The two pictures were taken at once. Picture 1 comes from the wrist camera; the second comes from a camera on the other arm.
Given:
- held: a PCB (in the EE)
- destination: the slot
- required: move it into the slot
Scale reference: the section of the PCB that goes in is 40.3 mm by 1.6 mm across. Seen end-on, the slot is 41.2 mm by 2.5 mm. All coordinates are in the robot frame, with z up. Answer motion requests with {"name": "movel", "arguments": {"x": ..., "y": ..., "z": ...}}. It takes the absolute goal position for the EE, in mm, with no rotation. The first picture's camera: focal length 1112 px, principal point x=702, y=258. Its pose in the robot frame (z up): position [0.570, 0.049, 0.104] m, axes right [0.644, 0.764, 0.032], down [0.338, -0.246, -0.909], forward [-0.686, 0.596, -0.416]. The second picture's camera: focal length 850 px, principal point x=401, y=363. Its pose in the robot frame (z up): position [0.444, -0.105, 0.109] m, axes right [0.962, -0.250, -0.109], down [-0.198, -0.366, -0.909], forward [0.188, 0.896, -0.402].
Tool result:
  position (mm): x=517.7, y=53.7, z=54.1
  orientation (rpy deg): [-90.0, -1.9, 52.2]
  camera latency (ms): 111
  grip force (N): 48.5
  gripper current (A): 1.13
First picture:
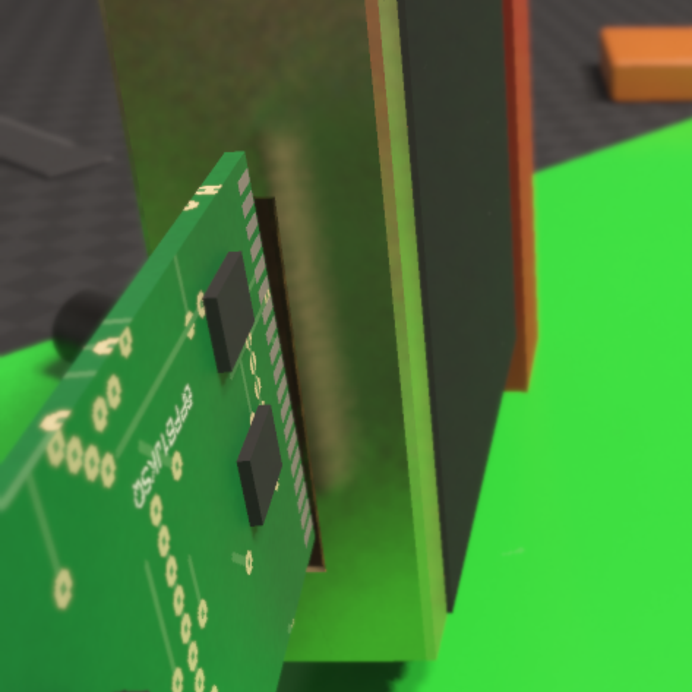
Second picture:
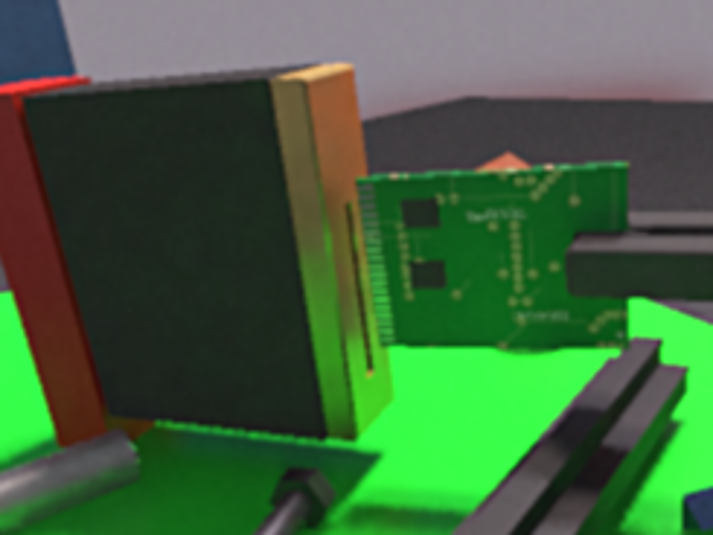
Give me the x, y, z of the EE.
x=517.7, y=53.7, z=54.1
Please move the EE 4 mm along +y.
{"name": "movel", "arguments": {"x": 517.7, "y": 57.7, "z": 54.1}}
